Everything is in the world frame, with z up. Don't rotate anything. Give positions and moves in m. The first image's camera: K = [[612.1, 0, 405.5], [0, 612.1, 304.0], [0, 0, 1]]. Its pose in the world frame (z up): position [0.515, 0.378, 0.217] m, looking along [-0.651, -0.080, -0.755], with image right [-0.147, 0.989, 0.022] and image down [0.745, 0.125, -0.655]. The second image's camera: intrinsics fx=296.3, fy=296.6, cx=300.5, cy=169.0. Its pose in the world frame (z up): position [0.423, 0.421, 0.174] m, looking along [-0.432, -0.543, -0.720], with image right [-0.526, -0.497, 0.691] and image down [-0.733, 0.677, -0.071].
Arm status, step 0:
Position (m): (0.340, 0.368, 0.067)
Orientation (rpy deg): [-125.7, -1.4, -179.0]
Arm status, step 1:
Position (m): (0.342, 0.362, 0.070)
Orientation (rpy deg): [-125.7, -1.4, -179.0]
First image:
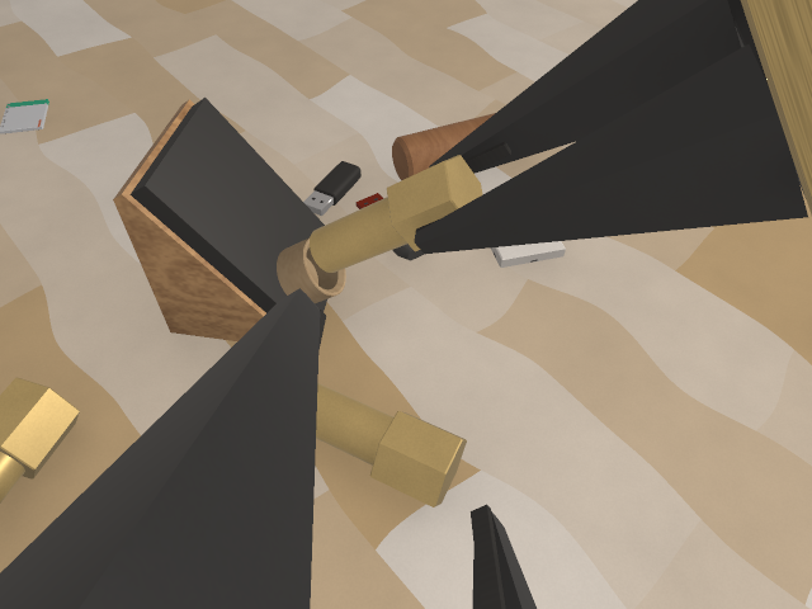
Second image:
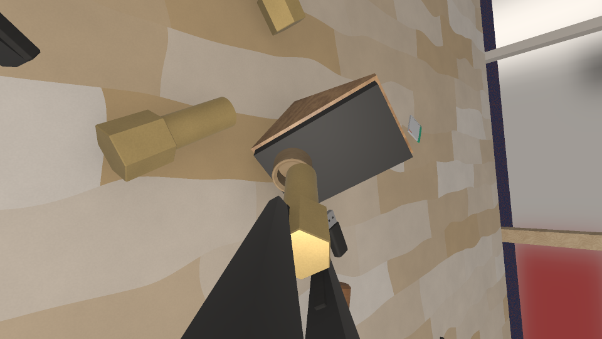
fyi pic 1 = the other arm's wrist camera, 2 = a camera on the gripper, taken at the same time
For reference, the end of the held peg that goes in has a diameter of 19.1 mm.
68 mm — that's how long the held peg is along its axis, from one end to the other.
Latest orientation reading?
[-125.7, -1.4, -179.0]
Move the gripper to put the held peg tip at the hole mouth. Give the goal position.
(0.342, 0.361, 0.061)
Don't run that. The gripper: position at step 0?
(0.340, 0.368, 0.067)
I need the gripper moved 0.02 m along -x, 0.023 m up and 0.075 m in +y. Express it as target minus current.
(-0.020, 0.075, 0.023)
